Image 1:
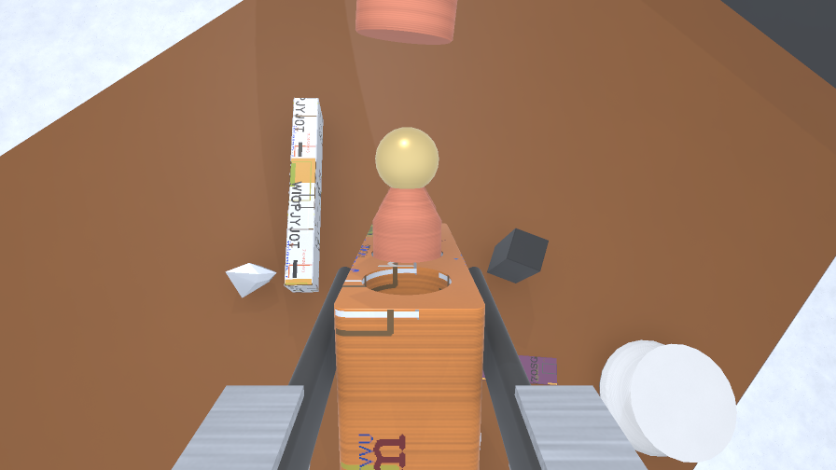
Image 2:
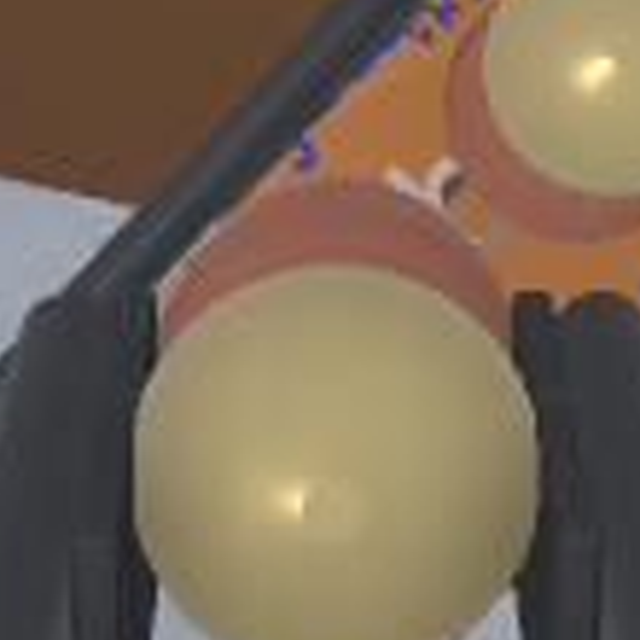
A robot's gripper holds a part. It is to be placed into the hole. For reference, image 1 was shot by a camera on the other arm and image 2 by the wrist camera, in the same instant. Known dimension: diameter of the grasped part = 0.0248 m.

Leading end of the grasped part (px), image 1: (404, 37)
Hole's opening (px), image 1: (406, 279)
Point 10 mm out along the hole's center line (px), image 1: (406, 246)
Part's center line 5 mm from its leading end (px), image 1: (405, 15)
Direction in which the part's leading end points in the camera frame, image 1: [-0.10, 0.95, 0.31]
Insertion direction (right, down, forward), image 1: [0.00, 0.98, 0.20]
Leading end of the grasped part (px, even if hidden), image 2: (339, 347)
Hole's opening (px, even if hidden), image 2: (364, 337)
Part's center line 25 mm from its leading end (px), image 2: (337, 400)
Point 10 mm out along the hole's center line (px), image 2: (365, 335)
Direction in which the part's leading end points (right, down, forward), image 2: [0.00, -0.04, 1.00]
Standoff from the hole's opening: 65 mm
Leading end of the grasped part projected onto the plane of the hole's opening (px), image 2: (338, 358)
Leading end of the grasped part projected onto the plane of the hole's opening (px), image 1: (404, 282)
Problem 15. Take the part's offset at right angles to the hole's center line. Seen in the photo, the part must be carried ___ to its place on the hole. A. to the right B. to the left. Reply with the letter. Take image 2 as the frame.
A
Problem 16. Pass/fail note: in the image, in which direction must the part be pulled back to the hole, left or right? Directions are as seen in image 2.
Right
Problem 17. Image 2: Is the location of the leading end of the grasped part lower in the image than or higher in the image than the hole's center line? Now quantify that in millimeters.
2 mm lower
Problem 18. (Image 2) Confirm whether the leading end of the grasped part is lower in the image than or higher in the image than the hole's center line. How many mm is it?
2 mm lower
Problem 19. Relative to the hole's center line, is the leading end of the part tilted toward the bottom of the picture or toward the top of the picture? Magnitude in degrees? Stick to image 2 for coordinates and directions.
9 deg up
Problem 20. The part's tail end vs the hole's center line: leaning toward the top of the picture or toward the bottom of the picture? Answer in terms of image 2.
Down
